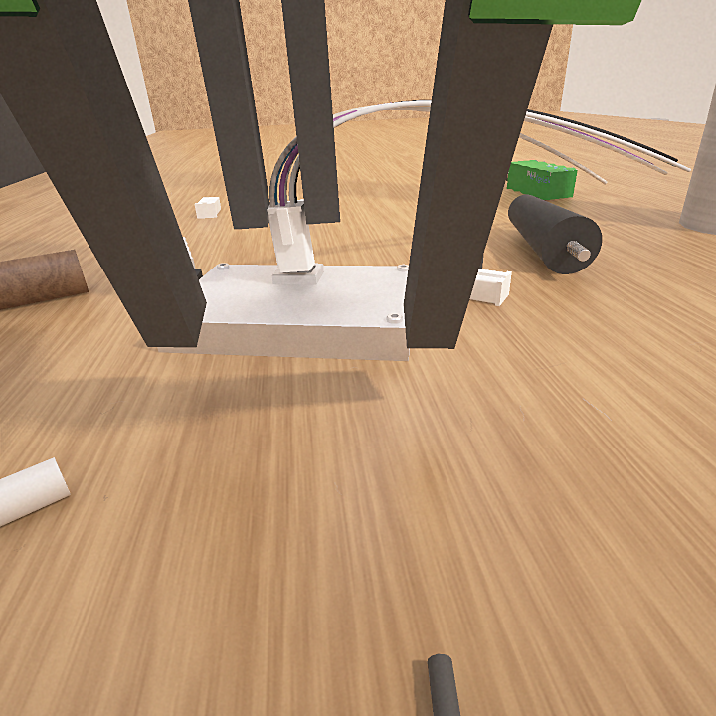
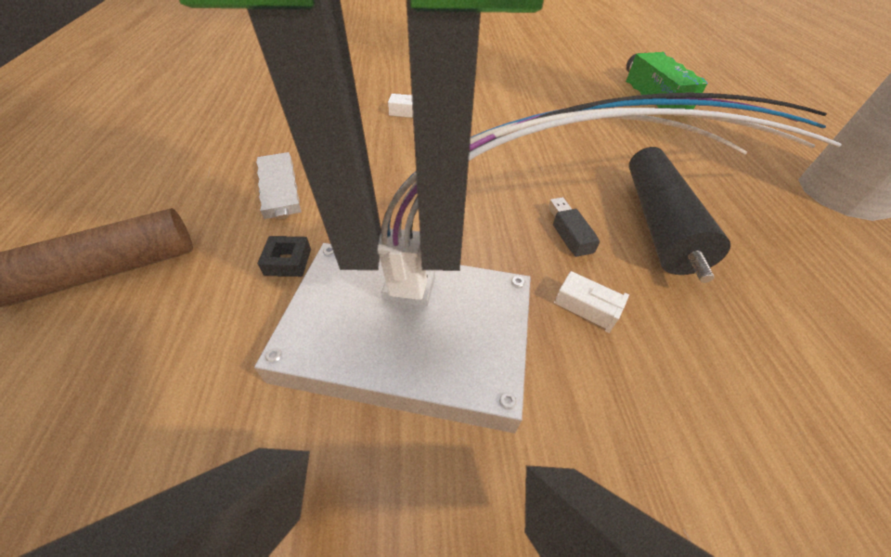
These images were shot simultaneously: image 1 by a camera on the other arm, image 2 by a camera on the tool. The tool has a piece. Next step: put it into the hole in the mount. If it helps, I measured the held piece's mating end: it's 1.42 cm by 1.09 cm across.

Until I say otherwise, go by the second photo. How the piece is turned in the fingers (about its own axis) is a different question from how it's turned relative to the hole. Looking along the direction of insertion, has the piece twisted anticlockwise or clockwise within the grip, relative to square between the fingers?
clockwise

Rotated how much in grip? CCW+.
-10.7°

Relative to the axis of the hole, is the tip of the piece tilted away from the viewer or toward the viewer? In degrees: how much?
1.2 degrees toward

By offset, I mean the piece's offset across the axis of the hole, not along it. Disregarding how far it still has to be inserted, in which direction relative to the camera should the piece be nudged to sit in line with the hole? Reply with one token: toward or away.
away

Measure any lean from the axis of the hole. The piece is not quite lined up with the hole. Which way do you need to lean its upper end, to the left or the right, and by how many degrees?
To the right, 4.3°

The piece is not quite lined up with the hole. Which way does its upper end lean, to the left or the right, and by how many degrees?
To the left, 4.3°
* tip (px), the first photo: [297, 267]
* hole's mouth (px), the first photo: [298, 268]
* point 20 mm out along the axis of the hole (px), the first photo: [293, 224]
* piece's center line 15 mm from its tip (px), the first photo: [291, 234]
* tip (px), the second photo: [408, 287]
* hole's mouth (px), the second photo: [408, 281]
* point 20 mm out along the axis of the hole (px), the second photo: [406, 248]
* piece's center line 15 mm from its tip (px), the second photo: [403, 263]
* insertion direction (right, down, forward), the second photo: [-0.03, 0.64, 0.77]
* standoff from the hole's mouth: 2.2 mm
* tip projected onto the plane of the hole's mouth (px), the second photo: [408, 291]
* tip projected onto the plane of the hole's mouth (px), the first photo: [297, 272]
